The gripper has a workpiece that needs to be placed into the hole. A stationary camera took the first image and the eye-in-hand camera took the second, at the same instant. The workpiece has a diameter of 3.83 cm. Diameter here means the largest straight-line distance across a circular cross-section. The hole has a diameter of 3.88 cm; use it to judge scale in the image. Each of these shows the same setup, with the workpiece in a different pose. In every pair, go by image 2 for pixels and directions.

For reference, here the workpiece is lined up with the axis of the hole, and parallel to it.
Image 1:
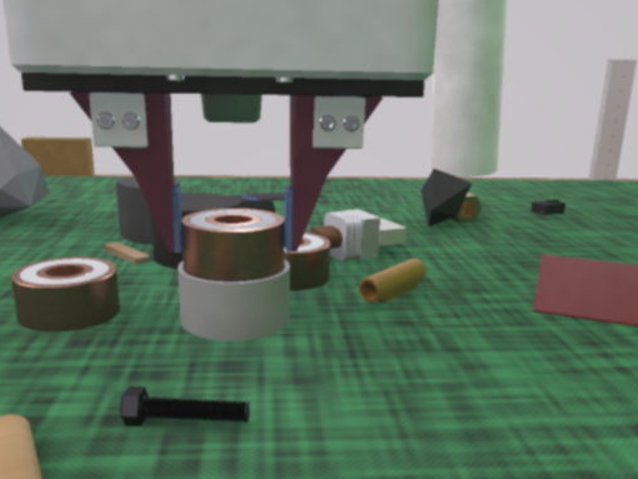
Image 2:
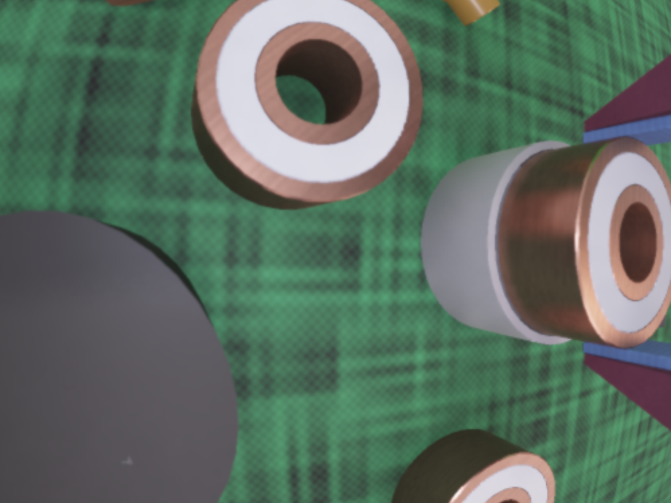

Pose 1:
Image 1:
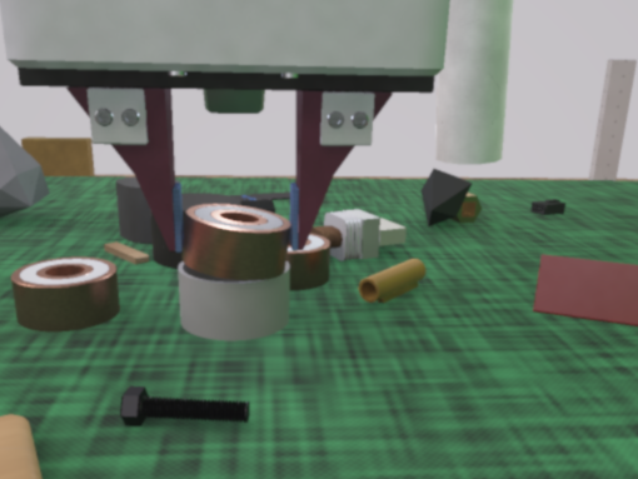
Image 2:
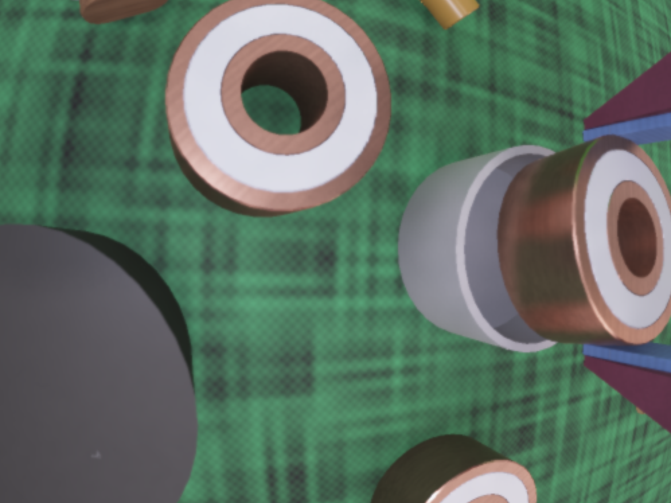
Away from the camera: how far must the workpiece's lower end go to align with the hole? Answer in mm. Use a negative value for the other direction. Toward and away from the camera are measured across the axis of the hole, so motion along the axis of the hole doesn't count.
-4.9
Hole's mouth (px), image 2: (540, 248)

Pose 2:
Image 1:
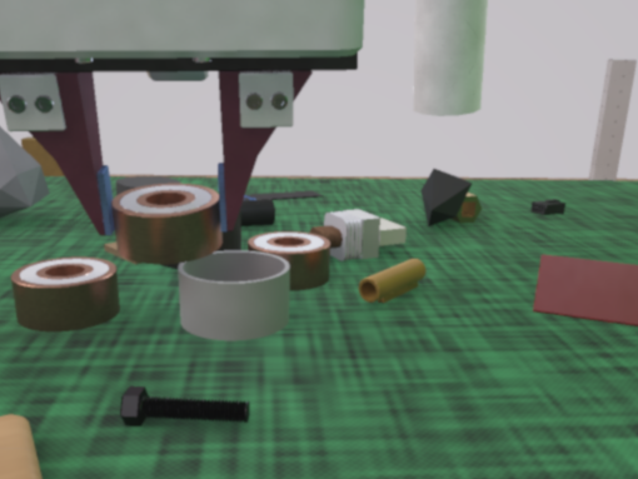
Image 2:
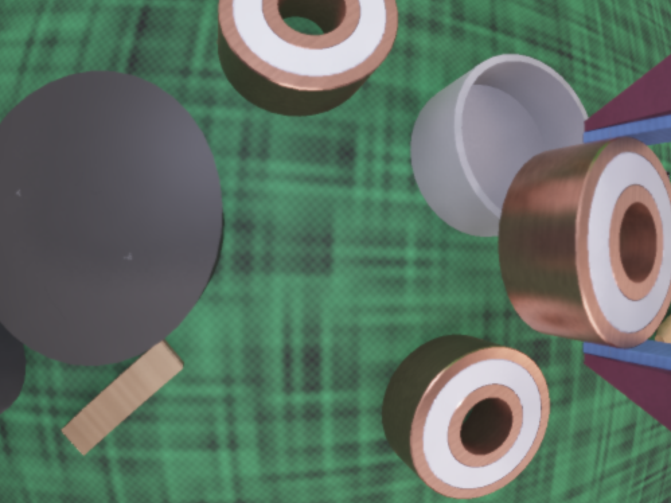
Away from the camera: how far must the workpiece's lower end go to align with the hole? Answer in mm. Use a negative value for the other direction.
5.0
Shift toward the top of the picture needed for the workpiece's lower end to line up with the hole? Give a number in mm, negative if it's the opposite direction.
22.9
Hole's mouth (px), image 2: (534, 140)

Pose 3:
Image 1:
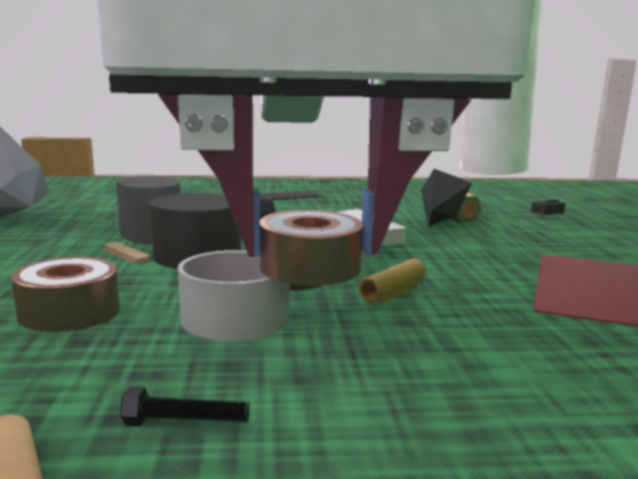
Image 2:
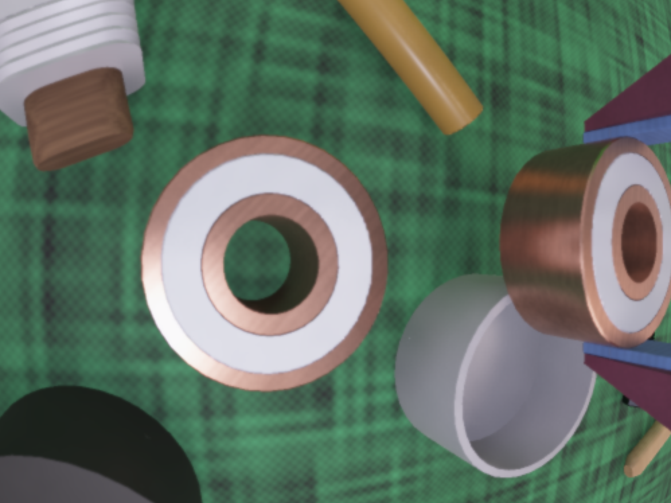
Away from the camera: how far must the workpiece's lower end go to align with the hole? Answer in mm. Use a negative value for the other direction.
-0.3
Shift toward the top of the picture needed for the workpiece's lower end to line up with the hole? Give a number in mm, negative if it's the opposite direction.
-29.1
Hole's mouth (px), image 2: (538, 382)

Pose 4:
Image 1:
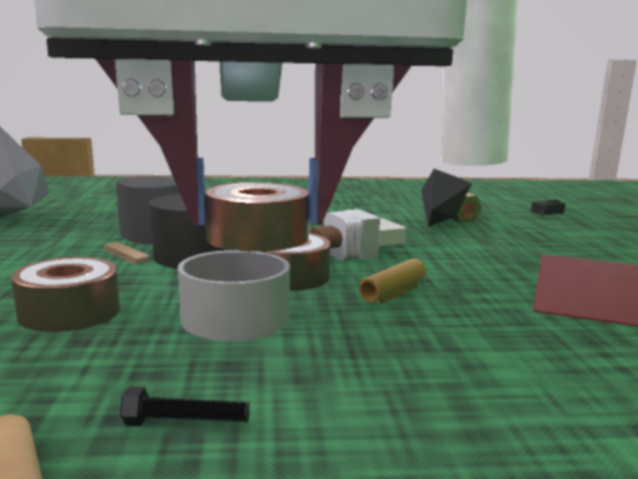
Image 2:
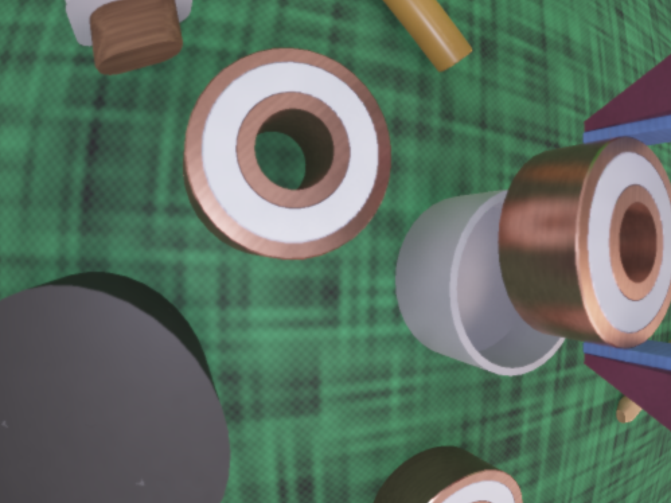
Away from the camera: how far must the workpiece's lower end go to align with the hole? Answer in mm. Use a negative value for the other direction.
0.0
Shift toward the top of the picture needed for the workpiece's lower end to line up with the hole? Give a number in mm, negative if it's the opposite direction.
-9.0
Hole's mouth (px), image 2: (525, 282)
